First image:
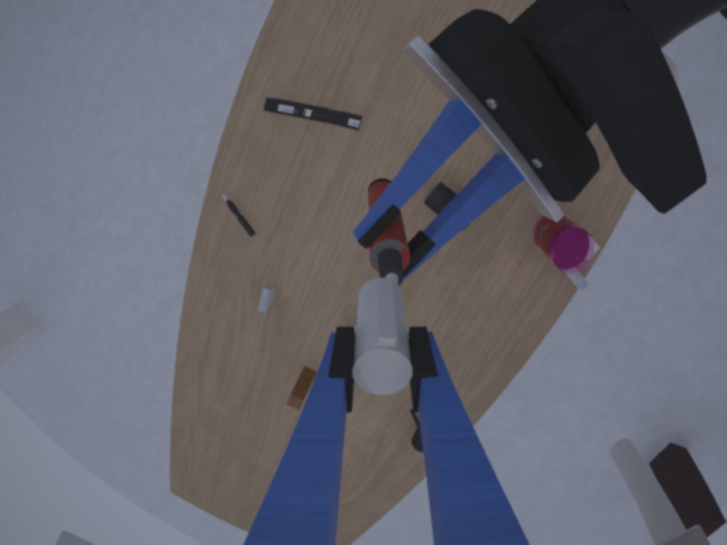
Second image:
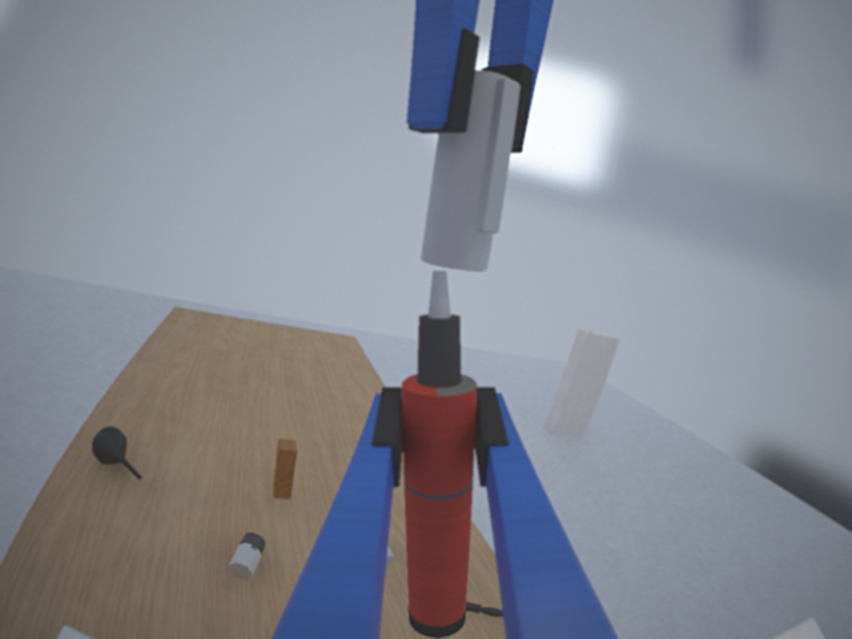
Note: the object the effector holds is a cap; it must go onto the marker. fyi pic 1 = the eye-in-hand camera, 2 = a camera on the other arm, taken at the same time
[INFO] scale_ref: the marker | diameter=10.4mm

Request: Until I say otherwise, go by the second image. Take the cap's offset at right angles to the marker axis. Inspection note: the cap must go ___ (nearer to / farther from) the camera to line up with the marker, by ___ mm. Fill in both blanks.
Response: Nearer to, 4 mm
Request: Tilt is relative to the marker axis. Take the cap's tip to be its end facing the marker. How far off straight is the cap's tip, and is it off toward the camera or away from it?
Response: 6°, away from the camera
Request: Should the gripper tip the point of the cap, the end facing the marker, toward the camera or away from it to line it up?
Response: Toward the camera
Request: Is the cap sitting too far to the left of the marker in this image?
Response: No
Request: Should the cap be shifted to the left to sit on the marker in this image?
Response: Yes
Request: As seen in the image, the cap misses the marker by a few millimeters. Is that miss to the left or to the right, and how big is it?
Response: To the right, 3 mm
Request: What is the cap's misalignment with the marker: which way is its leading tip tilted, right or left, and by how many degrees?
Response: Left, 8 degrees
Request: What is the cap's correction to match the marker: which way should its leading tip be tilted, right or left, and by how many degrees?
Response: Right, 8 degrees
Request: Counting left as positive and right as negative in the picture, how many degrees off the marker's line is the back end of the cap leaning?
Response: -8°
